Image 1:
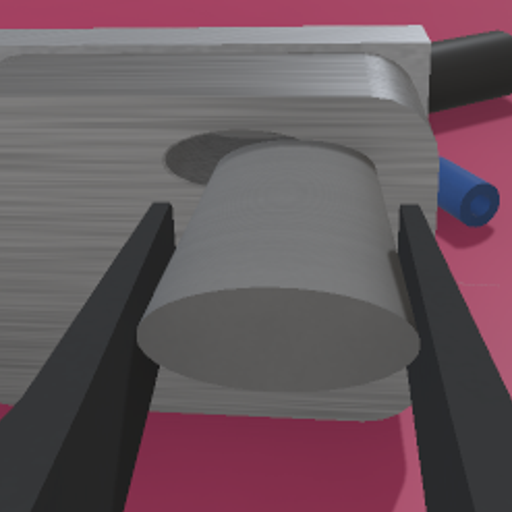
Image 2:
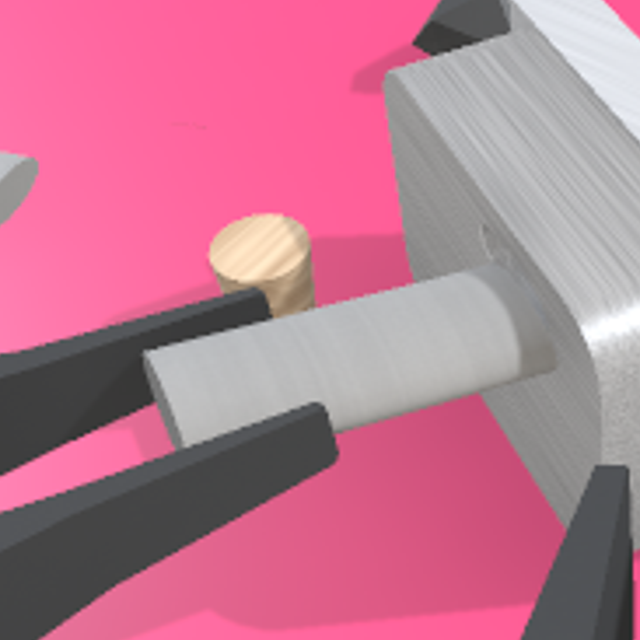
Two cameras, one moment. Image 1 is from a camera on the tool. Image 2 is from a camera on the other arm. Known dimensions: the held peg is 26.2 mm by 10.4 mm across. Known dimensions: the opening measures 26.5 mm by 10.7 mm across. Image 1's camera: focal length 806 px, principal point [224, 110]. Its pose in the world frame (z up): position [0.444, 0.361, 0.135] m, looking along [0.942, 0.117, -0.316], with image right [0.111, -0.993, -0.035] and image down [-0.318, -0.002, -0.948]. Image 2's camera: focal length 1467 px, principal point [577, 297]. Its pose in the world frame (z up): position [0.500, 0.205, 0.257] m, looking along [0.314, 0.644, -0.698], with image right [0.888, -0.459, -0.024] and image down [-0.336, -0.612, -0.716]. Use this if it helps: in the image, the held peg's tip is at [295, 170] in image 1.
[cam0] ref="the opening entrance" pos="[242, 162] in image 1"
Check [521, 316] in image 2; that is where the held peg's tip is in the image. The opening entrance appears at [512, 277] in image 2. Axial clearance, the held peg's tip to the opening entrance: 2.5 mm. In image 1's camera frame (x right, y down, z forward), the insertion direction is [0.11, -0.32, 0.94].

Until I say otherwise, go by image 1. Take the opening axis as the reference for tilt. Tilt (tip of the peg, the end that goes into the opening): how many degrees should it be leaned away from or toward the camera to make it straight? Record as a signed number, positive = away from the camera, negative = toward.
-7°
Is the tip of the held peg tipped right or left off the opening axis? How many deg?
Right, 1°
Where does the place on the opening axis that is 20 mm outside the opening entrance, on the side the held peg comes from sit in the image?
[229, 214]
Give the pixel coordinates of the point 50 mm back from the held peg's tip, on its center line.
[280, 297]
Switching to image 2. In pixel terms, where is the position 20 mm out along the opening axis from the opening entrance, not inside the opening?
[404, 317]
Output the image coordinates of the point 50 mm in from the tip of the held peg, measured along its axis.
[227, 395]
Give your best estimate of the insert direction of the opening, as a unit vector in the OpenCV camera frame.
[0.89, -0.34, 0.31]
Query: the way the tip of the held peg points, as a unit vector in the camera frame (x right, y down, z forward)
[0.88, -0.24, 0.40]
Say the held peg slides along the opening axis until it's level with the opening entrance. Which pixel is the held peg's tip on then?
[535, 310]
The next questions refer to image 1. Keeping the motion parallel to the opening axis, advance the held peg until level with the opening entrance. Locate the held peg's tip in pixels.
[295, 164]
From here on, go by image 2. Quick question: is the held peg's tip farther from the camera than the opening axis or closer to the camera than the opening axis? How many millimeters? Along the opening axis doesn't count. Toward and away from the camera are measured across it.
Closer, 5.9 mm
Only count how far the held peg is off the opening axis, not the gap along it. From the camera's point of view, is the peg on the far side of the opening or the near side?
The near side
